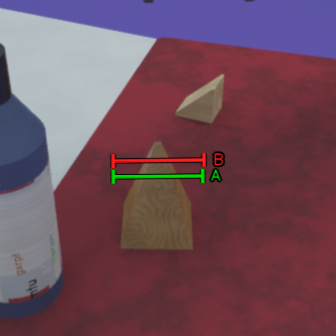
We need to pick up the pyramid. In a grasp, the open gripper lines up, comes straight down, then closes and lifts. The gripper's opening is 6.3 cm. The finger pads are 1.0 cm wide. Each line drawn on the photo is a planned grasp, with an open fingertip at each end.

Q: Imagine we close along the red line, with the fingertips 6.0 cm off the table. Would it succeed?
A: Yes.
